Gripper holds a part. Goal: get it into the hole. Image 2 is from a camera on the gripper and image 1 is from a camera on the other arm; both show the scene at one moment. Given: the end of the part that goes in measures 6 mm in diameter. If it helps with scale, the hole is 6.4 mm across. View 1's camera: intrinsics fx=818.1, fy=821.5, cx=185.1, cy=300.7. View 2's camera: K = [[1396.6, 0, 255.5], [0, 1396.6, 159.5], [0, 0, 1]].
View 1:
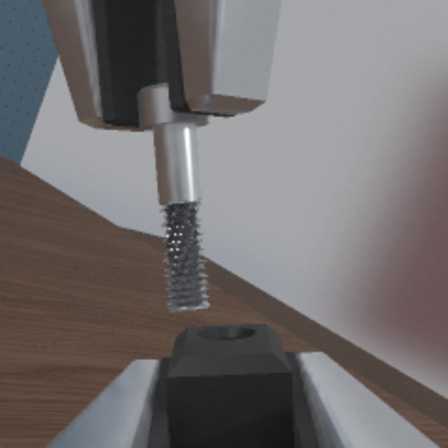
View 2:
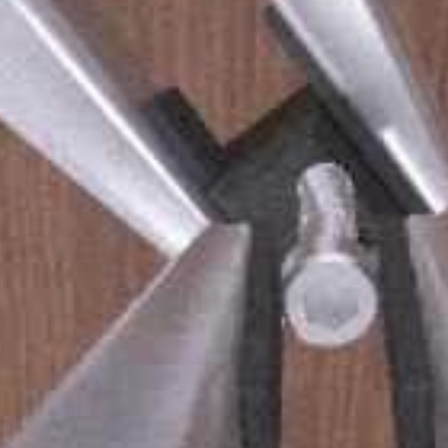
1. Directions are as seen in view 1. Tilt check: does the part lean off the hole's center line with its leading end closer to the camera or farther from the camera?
closer
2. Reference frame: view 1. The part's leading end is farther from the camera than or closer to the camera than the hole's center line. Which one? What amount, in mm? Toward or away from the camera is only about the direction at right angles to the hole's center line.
9 mm closer
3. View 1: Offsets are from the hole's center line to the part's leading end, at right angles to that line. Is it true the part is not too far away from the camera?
Yes
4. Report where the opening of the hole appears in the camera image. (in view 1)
(226, 333)
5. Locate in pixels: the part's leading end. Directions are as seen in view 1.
(188, 309)
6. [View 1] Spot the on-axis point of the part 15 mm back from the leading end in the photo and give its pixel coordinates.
(179, 197)
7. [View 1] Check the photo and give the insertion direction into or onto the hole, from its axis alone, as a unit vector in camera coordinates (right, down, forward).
[0.05, 0.98, 0.16]
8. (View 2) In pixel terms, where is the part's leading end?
(325, 187)
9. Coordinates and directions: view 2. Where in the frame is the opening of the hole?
(343, 259)
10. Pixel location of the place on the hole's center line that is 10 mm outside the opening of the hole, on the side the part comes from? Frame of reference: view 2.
(339, 292)
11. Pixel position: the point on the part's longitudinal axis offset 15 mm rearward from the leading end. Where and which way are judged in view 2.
(328, 240)
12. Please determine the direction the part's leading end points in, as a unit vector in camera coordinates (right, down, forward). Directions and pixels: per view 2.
[0.03, -0.33, 0.94]
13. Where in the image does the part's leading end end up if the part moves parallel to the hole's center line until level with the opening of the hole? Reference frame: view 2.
(328, 172)
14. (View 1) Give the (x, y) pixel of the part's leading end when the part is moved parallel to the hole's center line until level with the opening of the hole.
(190, 349)
